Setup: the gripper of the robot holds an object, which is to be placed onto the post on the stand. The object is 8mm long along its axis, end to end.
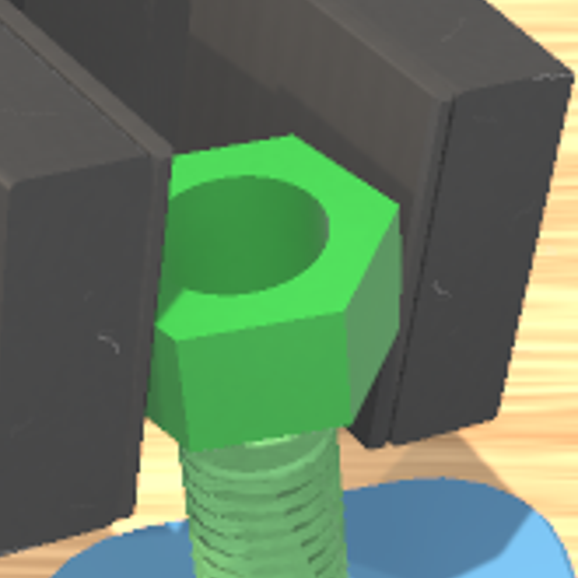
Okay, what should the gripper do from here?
It's lined up and straight, so slide it straight on.

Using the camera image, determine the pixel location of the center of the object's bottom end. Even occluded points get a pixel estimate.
[248, 351]

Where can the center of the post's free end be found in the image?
[255, 419]

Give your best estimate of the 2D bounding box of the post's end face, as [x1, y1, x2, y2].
[176, 366, 334, 474]

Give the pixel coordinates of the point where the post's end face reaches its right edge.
[334, 410]

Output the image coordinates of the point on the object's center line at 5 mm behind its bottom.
[241, 283]

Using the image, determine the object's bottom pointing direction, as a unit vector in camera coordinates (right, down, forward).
[0.10, 0.61, 0.79]

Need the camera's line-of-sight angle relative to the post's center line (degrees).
48°

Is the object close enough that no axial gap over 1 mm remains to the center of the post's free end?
no

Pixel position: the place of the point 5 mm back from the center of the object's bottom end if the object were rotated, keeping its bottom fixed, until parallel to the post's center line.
[241, 284]

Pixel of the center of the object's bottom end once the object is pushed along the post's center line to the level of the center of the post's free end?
[256, 420]

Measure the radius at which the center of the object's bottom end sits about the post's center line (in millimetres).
0.1 mm
